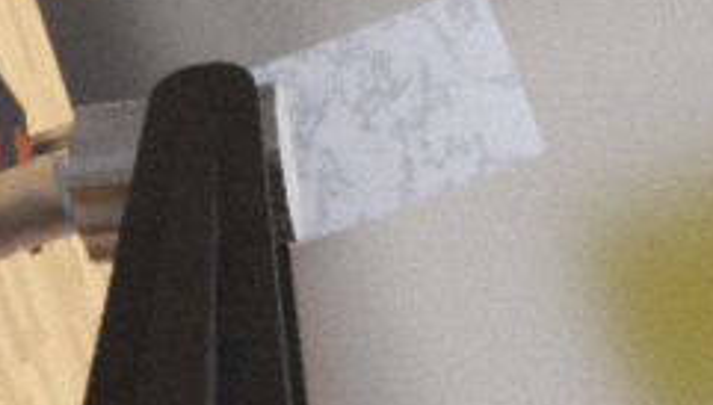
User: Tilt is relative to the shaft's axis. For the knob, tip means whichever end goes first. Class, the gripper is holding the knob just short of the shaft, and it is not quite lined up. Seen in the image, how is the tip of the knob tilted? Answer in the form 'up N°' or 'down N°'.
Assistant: up 12°
